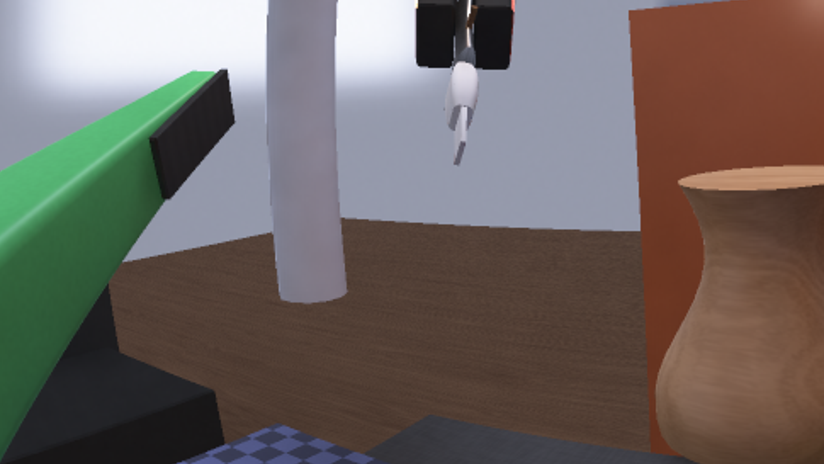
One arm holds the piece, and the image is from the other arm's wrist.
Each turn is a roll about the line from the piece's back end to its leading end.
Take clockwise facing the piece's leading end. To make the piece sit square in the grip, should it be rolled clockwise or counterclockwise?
Counterclockwise
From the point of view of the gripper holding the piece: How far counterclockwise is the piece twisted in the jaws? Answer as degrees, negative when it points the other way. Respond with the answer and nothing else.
+12
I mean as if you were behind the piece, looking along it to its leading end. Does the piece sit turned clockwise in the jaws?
No
